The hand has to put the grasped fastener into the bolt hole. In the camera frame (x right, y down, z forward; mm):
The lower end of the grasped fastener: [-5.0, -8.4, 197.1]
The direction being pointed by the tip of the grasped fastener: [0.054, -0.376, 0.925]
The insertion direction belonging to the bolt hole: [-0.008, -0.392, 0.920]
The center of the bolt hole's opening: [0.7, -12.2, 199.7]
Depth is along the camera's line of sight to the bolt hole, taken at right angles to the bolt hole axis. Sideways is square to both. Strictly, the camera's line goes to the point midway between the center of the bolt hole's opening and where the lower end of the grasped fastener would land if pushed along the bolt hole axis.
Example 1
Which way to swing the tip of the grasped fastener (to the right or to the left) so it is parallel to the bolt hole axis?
left
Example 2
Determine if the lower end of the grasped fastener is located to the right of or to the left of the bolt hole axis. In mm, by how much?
5.7 mm left
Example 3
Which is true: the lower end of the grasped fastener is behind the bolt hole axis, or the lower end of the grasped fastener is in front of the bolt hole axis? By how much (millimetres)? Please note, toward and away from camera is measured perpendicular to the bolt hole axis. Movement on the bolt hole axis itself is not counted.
2.6 mm behind
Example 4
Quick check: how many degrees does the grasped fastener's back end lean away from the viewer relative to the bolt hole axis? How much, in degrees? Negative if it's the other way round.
-1
